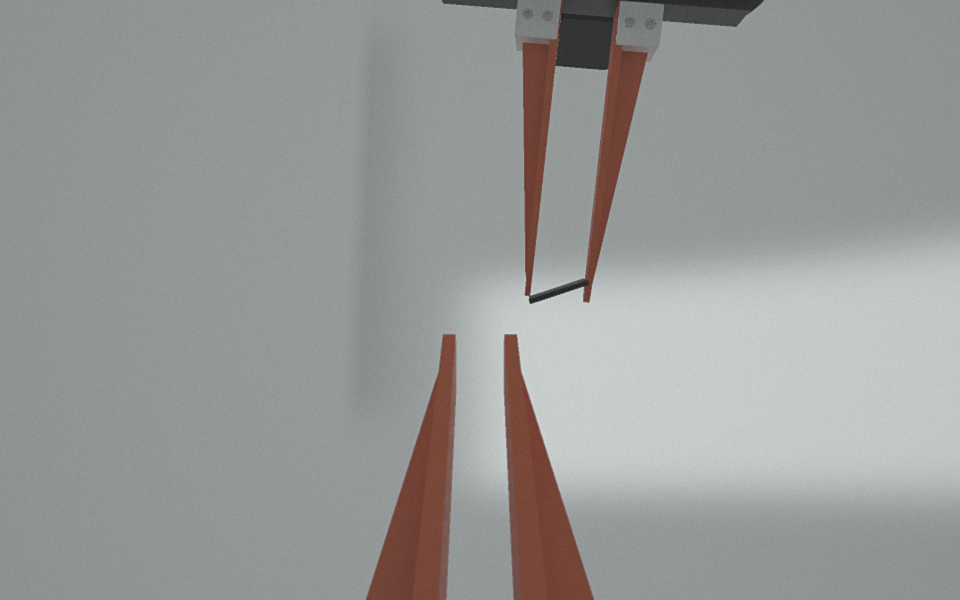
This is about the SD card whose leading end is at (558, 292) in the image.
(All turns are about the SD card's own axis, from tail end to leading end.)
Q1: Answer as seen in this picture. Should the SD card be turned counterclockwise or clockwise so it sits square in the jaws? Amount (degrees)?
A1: Clockwise, 25 deg
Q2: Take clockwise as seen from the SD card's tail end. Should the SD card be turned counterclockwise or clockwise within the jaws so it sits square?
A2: Counterclockwise
